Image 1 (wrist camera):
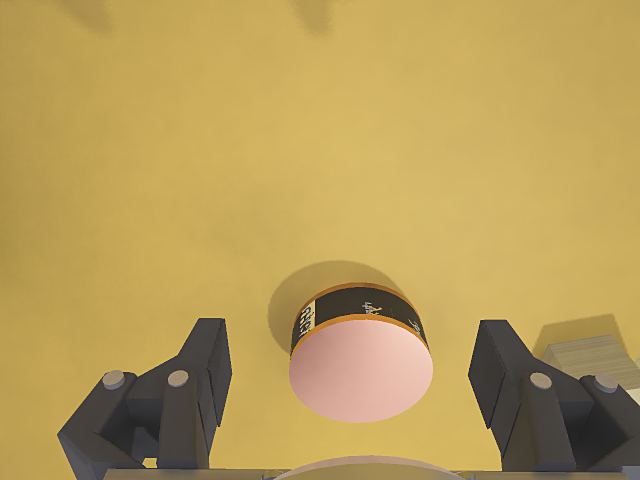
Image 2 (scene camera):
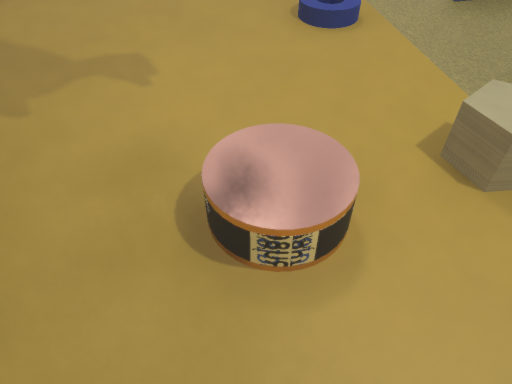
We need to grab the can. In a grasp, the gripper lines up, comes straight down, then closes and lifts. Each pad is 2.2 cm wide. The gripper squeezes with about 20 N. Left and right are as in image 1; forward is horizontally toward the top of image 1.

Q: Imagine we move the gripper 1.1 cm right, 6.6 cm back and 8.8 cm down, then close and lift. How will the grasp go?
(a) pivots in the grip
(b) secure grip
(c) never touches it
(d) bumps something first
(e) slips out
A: c
